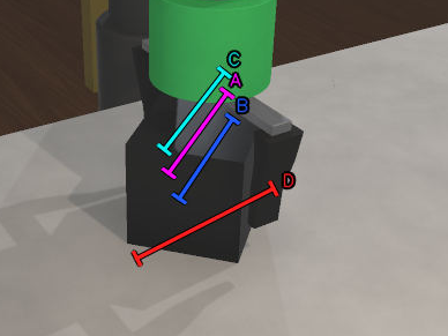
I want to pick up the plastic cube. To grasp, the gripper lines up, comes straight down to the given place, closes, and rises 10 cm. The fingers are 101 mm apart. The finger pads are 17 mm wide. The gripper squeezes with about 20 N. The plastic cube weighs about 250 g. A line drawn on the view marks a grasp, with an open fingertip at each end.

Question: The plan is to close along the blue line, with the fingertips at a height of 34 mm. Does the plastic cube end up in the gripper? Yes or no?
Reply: No
